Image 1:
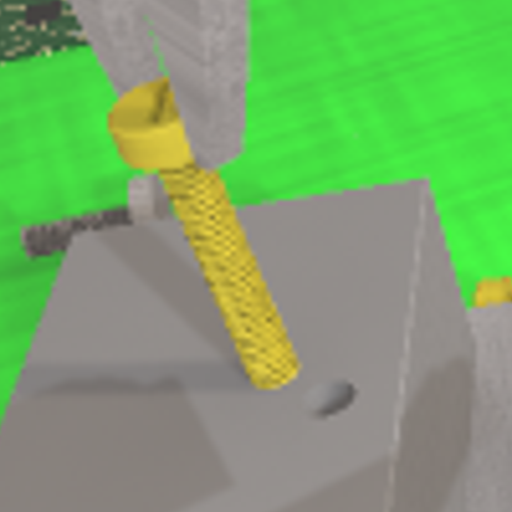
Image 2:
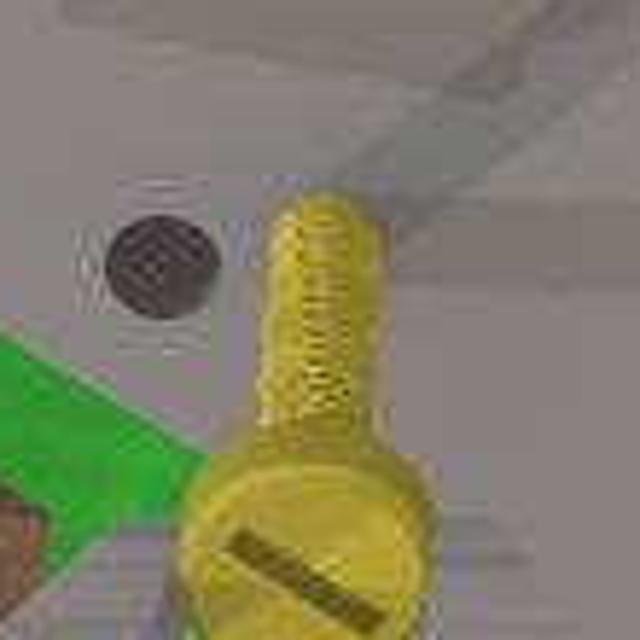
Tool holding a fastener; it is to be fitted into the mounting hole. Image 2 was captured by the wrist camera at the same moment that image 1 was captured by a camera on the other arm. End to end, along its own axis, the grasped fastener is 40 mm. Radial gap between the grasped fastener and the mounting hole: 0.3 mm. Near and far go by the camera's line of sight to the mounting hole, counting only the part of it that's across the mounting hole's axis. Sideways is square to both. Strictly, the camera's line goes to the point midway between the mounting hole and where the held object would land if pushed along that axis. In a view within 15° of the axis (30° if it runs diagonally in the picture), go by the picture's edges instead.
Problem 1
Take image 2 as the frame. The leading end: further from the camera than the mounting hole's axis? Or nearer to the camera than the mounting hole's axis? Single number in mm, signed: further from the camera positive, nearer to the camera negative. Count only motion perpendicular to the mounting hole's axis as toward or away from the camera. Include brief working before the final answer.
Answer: Image 2: leading end at (325, 240), mounting hole at (163, 268)
Image 1: leading end at (275, 373), mounting hole at (327, 398)
Let g be the gap along the axis, d the offset away from image 2's camera, and s the offset to the right in image 2
s ≈ 8.9 mm
In image 2 it looks -2.6 mm out along the axis: 0.44 g + 0.9 d - 0.06 s = -2.6
In image 1 it looks 5.0 mm out along the axis: 0.81 g + 0.15 d + 0.57 s = 5.0
Solving: g = 0.4 mm, d = -2.5 mm
Answer: -2.5
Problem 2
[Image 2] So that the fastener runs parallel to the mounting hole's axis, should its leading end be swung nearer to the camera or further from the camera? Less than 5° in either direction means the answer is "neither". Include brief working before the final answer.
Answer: Leading end at (325, 240)
30 mm back along its center line: (312, 481)
If it were straight, that would be at (327, 510)
The difference has a component of 27.0 px nearer to the camera
At about 18.31 px/mm, that's 27.0 / 18.31 = 1.5 mm
Its rear end leans asin(1.5 / 30) = 3° that way, so its leading end points further from the camera
Answer: neither
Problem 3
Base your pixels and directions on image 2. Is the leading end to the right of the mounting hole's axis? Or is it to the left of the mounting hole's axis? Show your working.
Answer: Leading end at (325, 240), mounting hole at (163, 268)
Gap along the axis ≈ 0.3 mm
Pushed straight in, it lands at (325, 238)
Its miss has a component of 160.3 px to the right
Scale that way ≈ 18.05 px/mm
Offset = 160.3 / 18.05 = 8.9 mm
Answer: Right
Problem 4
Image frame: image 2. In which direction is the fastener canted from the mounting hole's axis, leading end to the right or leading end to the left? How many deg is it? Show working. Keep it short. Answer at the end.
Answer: Leading end at (325, 240)
30 mm back along its center line: (312, 481)
If it were straight, that would be at (327, 510)
The difference has a component of 16.7 px to the left
At about 21.45 px/mm, that's 16.7 / 21.45 = 0.8 mm
Its rear end leans asin(0.8 / 30) = 2° that way, so its leading end points to the right
Answer: Right, 2°
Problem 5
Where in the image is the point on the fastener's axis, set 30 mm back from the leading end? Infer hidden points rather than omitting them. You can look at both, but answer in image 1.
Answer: (189, 175)
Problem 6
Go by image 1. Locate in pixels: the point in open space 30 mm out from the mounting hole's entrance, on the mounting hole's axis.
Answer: (254, 189)
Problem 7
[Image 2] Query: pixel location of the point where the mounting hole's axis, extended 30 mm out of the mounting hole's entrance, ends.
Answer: (133, 543)
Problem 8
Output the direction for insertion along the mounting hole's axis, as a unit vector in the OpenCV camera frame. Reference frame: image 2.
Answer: [-0.15, -0.48, 0.87]
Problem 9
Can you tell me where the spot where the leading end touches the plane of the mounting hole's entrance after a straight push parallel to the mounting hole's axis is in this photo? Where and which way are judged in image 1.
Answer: (276, 375)
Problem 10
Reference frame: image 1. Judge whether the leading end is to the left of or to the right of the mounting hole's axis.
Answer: Left
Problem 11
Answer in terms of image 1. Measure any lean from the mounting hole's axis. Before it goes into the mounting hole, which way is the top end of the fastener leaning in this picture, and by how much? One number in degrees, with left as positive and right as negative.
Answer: 2°
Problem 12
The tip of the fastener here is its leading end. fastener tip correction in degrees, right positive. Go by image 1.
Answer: -2
